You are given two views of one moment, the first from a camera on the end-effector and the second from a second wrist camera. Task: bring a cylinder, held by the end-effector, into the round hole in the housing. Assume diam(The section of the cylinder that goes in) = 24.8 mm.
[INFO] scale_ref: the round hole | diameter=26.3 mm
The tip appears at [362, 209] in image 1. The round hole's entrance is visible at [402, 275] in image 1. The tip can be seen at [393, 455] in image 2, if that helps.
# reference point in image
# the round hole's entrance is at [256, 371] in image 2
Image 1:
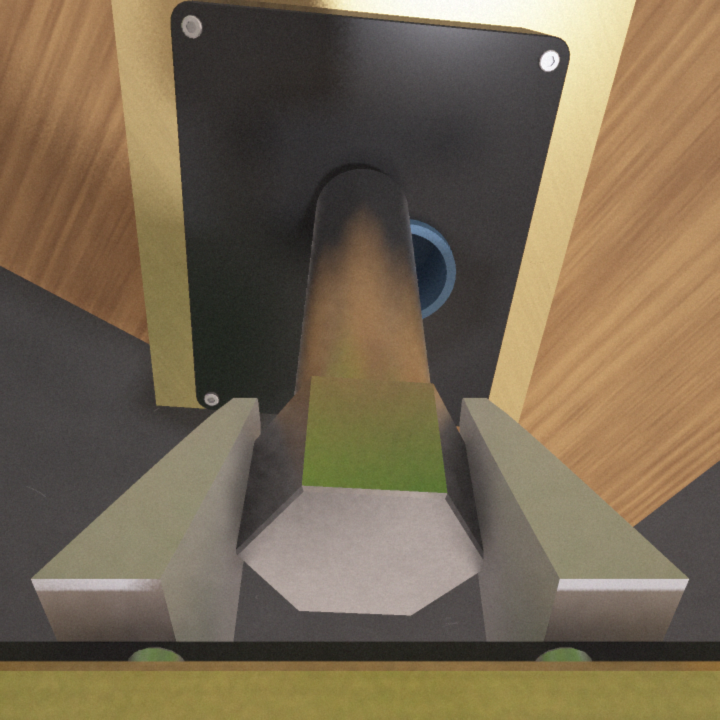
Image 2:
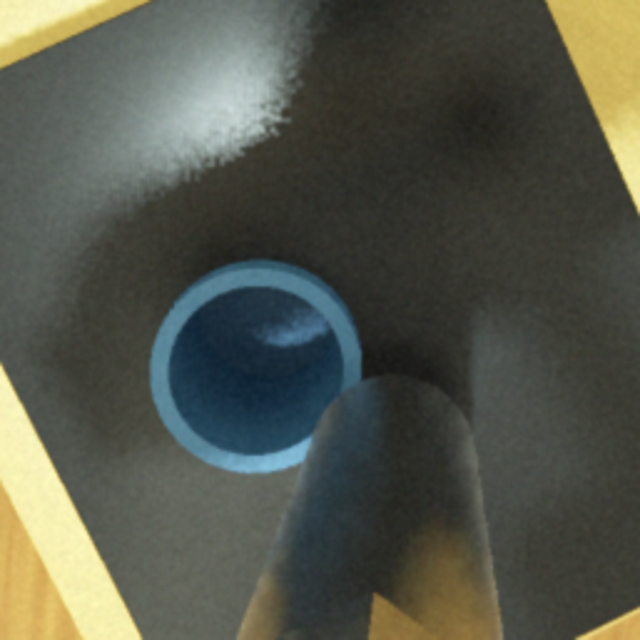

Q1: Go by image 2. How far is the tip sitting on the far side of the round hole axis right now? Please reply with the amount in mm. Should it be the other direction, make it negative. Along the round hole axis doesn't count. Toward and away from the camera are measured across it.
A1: 11.2
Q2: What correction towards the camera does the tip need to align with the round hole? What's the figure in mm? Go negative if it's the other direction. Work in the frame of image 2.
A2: 11.2
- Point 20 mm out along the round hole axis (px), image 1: [406, 306]
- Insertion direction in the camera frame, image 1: [0.00, -0.53, 0.85]
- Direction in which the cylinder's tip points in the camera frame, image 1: [0.00, -0.66, 0.75]
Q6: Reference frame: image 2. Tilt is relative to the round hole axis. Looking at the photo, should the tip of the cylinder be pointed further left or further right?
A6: It should be pointed further left.
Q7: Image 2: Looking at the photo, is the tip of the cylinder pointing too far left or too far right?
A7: It's pointing too far right.
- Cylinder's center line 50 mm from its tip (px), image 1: [362, 322]
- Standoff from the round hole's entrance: 3.3 mm
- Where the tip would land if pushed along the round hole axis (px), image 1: [362, 206]
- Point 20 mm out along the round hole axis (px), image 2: [242, 430]
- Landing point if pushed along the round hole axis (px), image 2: [392, 445]
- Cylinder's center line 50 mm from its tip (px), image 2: [375, 620]
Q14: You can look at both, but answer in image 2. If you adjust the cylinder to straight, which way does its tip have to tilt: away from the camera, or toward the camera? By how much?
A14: Toward the camera, 8 degrees
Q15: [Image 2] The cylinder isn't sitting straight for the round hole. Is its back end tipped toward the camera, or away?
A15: Toward
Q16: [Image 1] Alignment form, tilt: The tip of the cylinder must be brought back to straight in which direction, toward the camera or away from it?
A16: The tip must be brought back 9° away from the camera.
